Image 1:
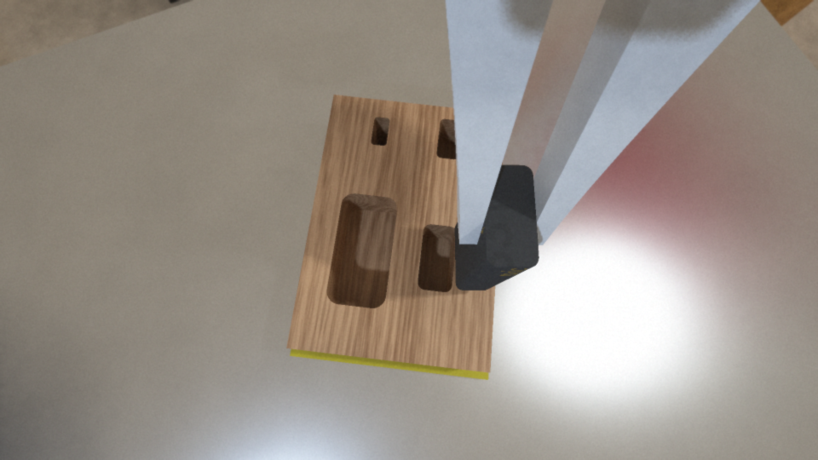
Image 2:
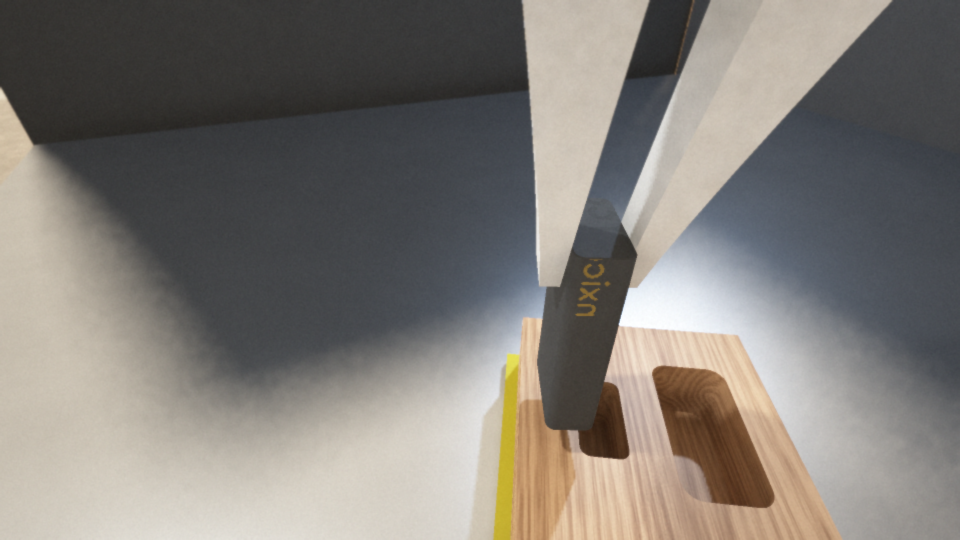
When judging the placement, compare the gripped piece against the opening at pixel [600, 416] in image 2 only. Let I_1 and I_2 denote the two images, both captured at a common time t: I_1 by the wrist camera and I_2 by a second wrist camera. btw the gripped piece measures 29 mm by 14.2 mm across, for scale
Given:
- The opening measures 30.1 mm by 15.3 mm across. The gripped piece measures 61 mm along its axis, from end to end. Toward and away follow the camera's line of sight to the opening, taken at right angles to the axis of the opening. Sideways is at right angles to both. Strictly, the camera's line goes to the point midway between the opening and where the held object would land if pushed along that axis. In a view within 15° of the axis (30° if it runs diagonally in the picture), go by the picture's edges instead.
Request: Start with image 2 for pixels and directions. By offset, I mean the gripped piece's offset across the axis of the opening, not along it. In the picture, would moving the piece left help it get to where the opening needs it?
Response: No
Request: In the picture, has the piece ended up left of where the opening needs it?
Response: Yes
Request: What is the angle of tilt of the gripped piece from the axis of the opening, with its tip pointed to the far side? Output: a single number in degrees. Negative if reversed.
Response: 0.0
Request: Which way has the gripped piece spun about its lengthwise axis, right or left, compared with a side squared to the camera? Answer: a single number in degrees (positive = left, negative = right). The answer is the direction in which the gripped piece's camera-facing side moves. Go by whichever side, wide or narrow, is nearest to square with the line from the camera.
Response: -16.5
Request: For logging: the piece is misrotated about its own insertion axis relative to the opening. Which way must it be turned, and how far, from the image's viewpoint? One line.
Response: clockwise 5.9 degrees
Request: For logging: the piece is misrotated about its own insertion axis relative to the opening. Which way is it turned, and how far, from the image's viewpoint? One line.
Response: counterclockwise 5.9 degrees
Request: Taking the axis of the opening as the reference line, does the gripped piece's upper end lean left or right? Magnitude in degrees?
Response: 0.0°
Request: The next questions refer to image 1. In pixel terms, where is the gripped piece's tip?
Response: [471, 255]
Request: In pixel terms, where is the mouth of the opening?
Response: [437, 257]
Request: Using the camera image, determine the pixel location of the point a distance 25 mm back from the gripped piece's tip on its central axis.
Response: [483, 242]
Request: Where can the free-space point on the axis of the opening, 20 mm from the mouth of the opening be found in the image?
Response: [441, 248]
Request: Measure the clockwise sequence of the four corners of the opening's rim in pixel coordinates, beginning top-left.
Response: [424, 223], [457, 227], [451, 293], [416, 289]
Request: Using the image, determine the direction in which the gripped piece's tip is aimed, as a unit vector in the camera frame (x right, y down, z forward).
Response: [-0.01, 0.25, 0.97]
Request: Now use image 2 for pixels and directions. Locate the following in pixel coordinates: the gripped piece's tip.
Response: [562, 391]
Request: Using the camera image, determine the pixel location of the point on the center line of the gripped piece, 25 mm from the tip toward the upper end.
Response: [573, 333]
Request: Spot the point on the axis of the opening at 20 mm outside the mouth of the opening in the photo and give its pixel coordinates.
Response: [611, 375]
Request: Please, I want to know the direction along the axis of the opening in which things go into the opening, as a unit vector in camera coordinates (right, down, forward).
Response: [-0.02, 0.81, 0.58]
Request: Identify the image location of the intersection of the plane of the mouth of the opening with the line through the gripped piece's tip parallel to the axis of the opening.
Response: [558, 413]
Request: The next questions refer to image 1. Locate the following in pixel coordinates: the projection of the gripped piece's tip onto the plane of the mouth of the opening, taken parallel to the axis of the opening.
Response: [467, 260]
